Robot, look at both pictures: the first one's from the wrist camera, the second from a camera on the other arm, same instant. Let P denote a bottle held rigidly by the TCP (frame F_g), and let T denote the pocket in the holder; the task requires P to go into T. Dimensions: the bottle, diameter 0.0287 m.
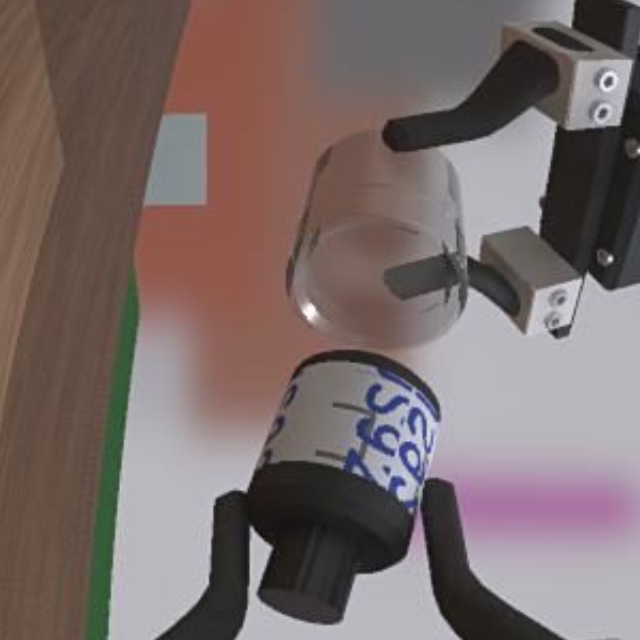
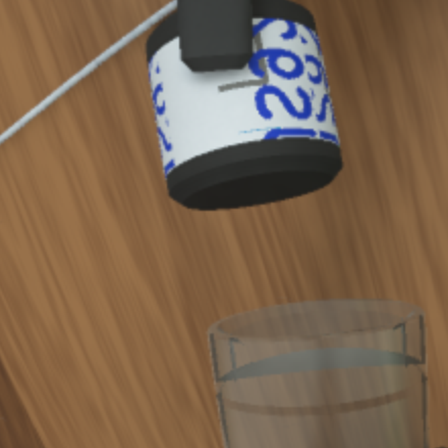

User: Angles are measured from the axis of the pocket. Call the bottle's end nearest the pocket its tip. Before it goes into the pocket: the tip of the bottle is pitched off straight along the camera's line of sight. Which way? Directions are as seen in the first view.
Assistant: Toward the lens
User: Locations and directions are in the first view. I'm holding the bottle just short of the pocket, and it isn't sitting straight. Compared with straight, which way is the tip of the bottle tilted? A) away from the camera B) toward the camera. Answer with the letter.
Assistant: B
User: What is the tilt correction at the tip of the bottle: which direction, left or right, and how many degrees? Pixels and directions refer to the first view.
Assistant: Left, 9.3°
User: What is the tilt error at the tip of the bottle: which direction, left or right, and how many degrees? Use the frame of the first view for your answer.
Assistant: Right, 9.3°
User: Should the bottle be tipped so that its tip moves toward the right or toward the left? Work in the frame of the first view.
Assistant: Its tip should move toward the left.
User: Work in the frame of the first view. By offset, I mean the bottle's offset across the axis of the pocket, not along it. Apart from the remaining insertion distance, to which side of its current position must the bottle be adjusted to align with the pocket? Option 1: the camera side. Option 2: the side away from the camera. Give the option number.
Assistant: 1
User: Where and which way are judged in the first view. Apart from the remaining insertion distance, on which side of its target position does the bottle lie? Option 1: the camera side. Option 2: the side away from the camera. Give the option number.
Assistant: 2
